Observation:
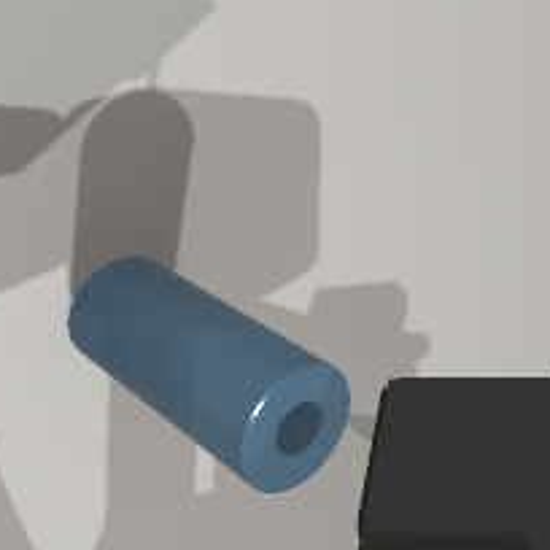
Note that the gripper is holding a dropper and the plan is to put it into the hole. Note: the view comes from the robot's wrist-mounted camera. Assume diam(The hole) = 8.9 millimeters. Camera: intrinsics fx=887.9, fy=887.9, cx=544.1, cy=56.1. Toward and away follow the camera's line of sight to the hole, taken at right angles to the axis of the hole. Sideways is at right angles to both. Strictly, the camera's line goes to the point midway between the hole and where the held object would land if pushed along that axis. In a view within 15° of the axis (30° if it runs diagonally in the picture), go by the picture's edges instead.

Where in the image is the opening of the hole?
(299, 428)
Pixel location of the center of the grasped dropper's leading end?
(346, 418)
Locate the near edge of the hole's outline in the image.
(284, 418)
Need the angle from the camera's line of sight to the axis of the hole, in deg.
48
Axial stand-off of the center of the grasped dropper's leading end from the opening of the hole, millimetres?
9 mm
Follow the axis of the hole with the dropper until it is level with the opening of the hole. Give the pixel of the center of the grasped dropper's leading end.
(310, 394)
